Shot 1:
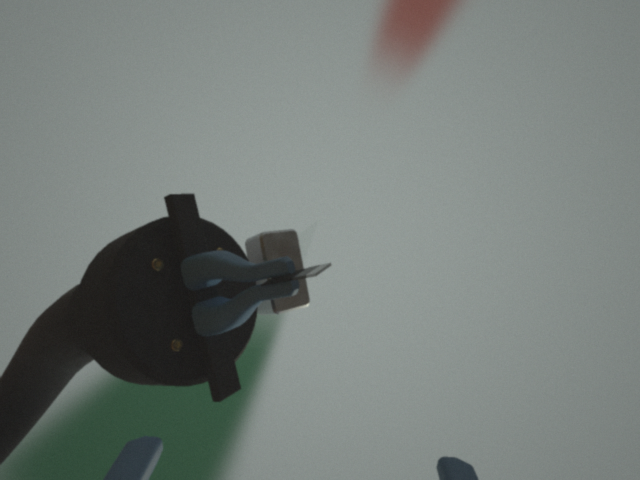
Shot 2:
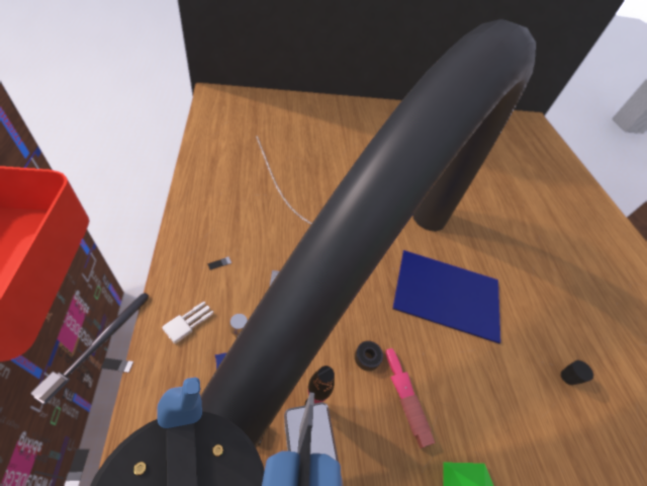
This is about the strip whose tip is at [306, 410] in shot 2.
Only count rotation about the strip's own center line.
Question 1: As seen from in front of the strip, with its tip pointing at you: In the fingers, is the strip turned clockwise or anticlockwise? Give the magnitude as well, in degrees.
11° anticlockwise
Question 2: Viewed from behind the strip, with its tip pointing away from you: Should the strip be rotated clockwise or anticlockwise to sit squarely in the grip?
Anticlockwise
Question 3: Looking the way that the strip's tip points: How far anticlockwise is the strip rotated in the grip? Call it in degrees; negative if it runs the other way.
-11
